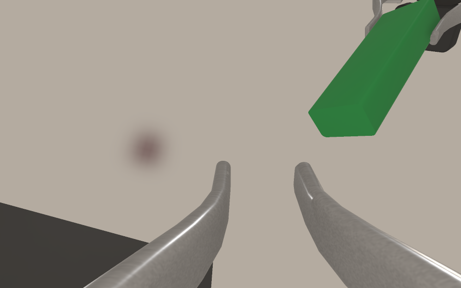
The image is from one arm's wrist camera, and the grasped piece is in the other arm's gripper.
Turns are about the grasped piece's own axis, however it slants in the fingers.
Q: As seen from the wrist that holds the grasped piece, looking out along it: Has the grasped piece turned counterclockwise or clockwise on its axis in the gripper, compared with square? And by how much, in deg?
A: Clockwise, 24.2°
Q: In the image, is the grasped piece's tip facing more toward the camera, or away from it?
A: Toward
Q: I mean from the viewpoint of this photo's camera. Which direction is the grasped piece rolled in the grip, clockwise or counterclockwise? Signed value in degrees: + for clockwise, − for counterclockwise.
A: -24.2
